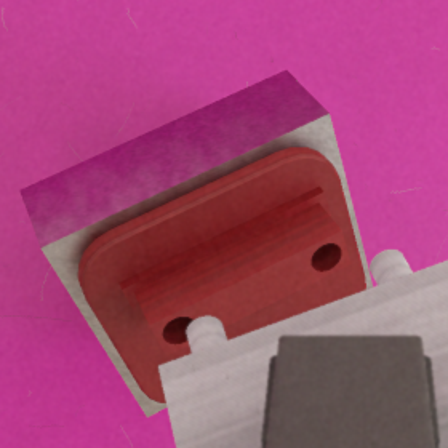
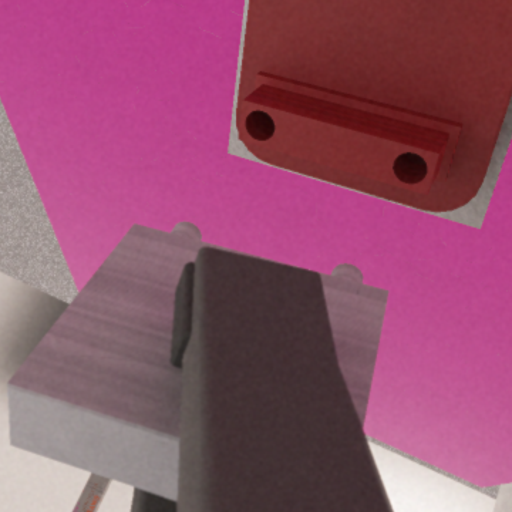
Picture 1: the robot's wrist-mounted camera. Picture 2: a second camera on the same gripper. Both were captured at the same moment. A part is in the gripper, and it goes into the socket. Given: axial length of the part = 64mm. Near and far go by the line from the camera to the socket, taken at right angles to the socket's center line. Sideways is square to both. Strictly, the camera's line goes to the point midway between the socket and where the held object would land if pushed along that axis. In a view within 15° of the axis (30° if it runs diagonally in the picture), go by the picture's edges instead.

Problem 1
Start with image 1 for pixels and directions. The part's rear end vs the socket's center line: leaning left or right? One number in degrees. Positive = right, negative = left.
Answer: -9
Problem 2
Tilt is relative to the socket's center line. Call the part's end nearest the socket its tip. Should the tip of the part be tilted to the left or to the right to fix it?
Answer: The tip should be tilted to the left.
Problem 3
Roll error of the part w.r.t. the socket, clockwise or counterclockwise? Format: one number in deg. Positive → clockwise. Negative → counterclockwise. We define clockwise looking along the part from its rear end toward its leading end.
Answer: 1
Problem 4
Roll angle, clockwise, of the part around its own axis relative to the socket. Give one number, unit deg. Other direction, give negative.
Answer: 1
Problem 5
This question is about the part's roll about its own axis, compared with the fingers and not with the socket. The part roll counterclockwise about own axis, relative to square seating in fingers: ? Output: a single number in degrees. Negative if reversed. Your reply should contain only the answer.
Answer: 12
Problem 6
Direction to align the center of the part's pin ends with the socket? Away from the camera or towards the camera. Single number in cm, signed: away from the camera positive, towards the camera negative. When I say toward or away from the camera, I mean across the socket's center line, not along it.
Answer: 1.67
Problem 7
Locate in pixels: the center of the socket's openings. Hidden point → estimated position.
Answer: (254, 293)
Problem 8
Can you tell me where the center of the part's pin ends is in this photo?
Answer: (295, 294)
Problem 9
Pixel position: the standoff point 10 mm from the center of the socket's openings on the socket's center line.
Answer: (271, 320)
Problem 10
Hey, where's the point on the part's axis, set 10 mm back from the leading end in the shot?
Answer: (310, 330)
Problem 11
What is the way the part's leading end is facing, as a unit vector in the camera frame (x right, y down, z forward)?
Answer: [-0.30, -0.67, 0.68]
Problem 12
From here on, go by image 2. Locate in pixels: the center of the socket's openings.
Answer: (332, 146)
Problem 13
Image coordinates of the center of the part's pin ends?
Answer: (266, 254)
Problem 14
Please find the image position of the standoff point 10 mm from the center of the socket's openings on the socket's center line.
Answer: (318, 163)
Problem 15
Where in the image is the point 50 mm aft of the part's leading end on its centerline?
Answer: (195, 406)
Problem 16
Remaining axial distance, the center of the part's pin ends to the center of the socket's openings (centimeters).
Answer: 2.43 cm
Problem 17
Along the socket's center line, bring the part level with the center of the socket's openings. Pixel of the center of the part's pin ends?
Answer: (303, 206)
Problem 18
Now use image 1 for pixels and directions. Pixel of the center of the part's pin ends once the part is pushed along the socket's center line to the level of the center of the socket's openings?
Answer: (248, 226)
